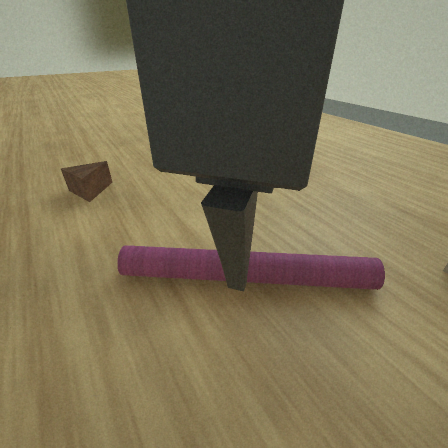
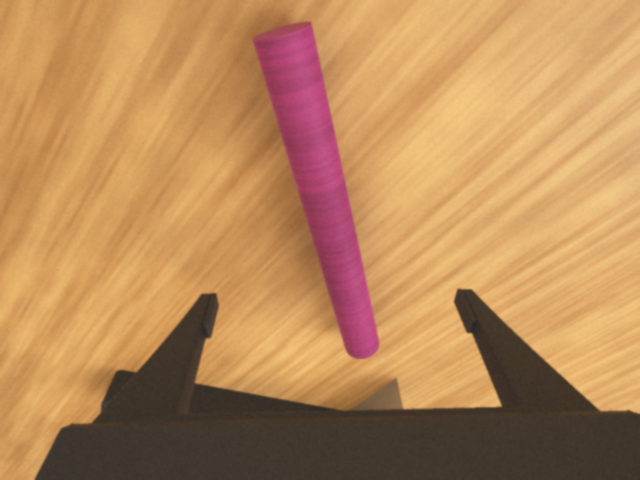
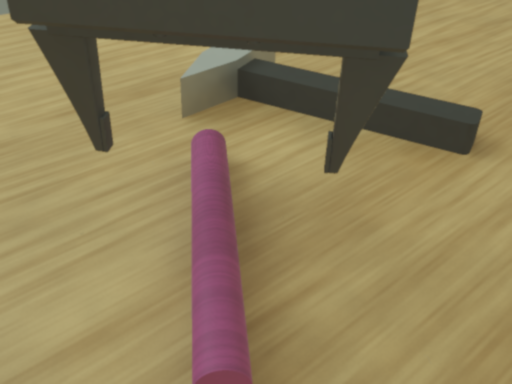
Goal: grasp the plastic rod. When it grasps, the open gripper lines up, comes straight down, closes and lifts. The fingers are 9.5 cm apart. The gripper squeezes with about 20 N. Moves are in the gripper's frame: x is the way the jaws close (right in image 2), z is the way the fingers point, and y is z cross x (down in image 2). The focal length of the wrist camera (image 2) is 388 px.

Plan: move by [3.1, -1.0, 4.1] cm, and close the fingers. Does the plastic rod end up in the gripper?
Yes.
